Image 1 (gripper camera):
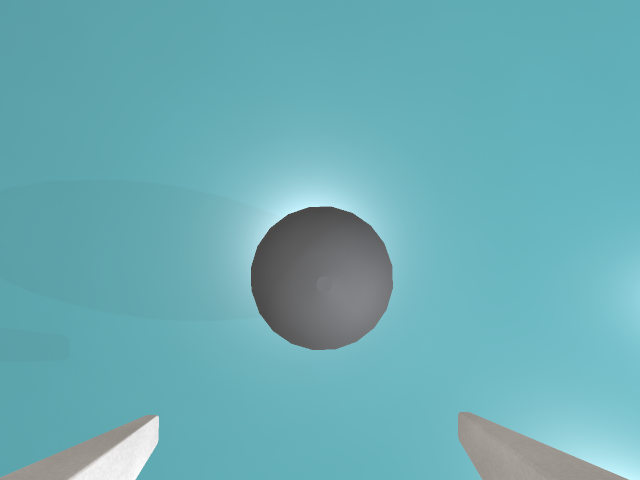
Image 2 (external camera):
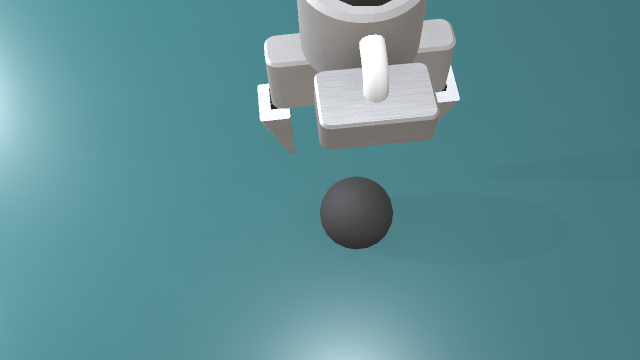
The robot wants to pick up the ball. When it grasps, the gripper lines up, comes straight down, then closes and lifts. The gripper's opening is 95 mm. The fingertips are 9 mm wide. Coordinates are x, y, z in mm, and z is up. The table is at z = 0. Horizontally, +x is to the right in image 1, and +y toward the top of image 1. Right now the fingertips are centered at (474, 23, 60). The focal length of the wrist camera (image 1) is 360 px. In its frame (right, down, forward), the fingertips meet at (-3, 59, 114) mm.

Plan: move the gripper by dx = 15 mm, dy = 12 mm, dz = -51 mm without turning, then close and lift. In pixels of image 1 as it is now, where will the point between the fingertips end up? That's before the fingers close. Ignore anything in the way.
(344, 345)

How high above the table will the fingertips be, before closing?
10 mm

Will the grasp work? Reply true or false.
false

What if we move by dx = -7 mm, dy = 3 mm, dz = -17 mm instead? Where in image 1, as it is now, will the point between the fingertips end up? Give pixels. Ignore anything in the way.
(290, 395)

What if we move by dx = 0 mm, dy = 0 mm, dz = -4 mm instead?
(309, 420)
